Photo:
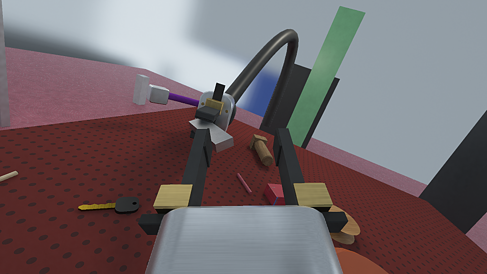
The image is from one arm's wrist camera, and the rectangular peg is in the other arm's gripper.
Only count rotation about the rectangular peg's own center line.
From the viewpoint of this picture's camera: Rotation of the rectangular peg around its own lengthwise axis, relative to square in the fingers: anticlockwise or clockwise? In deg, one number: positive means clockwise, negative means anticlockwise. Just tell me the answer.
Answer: -26
